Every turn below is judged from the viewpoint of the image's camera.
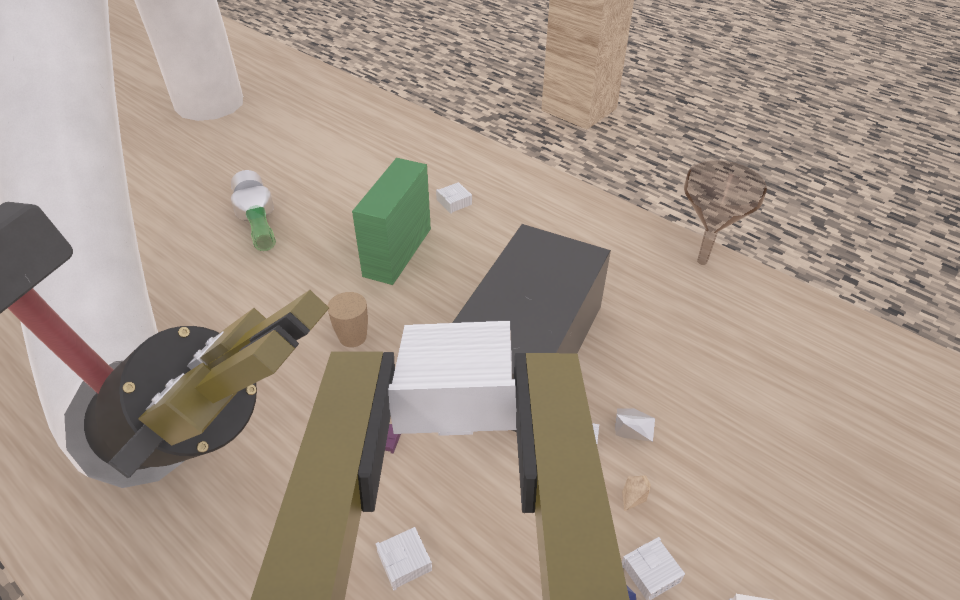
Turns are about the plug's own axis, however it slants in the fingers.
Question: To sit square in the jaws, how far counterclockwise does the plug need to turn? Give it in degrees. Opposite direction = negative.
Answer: -4
